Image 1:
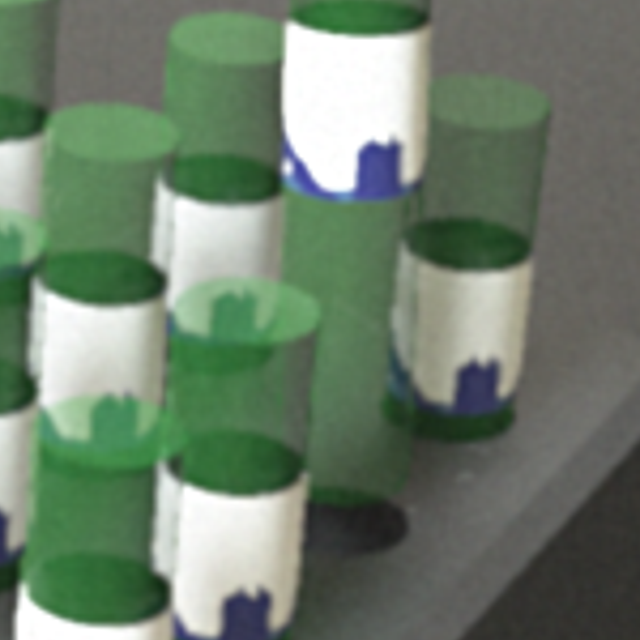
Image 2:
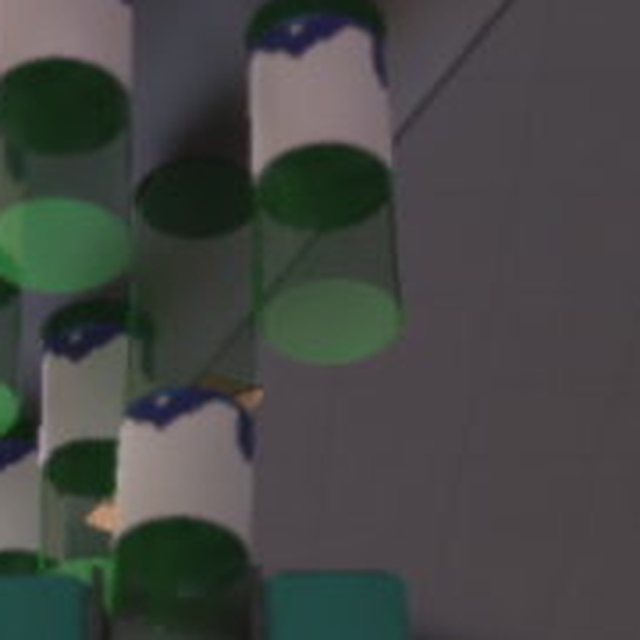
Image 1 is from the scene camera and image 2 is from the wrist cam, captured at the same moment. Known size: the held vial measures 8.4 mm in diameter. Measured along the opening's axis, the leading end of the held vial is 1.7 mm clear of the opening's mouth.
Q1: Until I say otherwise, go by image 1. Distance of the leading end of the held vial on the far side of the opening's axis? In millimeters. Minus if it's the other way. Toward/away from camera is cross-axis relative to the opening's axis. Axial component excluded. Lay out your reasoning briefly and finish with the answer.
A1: Image 1: tip at [342, 481], opening at [338, 520]
Image 2: tip at [199, 200], opening at [197, 199]
Let g be the gap along the axis, d the offset away from image 1's camera, and s the offset to the right in image 1
s ≈ 0.0 mm
In image 1 it looks 2.5 mm out along the axis: 0.88 g + 0.48 d = 2.5
In image 2 it looks 0.1 mm out along the axis: 0.78 g - 0.63 d + 0.05 s = 0.1
Solving: g = 1.7 mm, d = 2.0 mm
=> 2.0
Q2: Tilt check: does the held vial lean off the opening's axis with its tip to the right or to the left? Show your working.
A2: Tip at [342, 481]
20 mm back along its center line: [353, 177]
If it were straight, that would be at [372, 190]
The difference has a component of 20.2 px to the left
At about 16.6 px/mm, that's 20.2 / 16.6 = 1.2 mm
Its rear end leans asin(1.2 / 20) = 3° that way, so its tip points to the right
=> right
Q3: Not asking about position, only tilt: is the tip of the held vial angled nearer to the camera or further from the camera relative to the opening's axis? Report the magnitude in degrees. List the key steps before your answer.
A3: If it were straight, the held vial would be seen about 62° from end-on
It's seen about 67° from end-on
Its rear end leans 67 - 62 = 5° further from the camera, so its tip points nearer to the camera
=> nearer, 5°
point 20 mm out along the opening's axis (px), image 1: [368, 230]
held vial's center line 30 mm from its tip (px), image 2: [180, 558]
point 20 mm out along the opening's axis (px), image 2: [202, 442]
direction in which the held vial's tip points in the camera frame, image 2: [0.05, -0.84, 0.53]
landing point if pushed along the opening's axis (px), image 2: [199, 180]
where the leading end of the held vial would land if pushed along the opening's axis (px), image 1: [340, 505]
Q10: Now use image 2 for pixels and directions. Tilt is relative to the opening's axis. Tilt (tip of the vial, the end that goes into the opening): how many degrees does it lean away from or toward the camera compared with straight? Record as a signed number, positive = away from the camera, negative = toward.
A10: 6°
